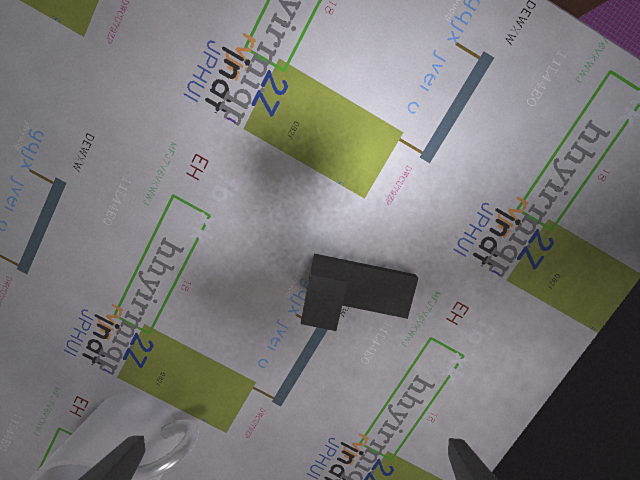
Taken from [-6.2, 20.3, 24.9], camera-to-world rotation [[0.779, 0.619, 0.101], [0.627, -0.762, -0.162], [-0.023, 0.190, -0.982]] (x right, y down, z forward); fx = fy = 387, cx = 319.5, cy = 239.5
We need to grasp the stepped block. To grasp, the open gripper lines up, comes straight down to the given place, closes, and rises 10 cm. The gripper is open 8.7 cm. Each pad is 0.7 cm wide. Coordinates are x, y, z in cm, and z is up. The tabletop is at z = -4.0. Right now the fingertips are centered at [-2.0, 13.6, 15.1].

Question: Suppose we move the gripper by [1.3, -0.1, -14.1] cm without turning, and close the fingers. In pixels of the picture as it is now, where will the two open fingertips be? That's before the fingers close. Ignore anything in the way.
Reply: [261, 302] and [395, 302]

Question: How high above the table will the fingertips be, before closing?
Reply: 5.0 cm

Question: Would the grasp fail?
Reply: No

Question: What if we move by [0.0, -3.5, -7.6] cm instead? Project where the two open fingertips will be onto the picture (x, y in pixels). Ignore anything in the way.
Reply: [177, 383] and [352, 384]

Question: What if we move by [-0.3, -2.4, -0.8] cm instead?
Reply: [106, 472] and [380, 475]
